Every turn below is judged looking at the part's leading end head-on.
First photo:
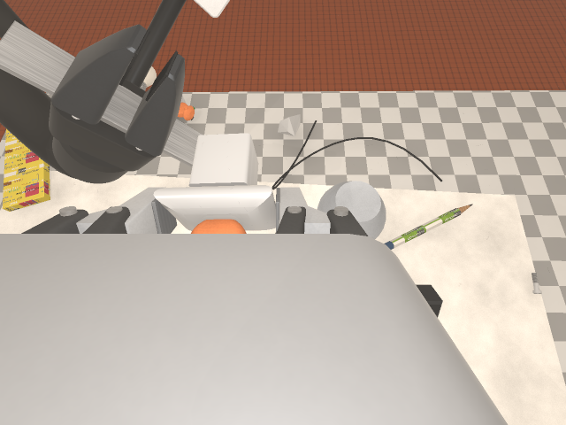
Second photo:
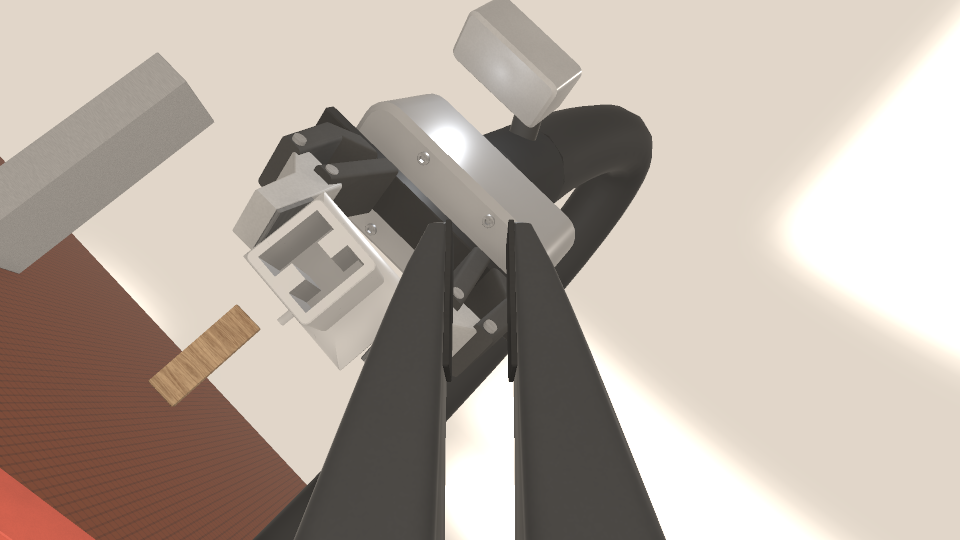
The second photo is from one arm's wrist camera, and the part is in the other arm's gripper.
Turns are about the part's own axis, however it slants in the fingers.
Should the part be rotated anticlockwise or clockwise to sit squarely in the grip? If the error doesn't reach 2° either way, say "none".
anticlockwise
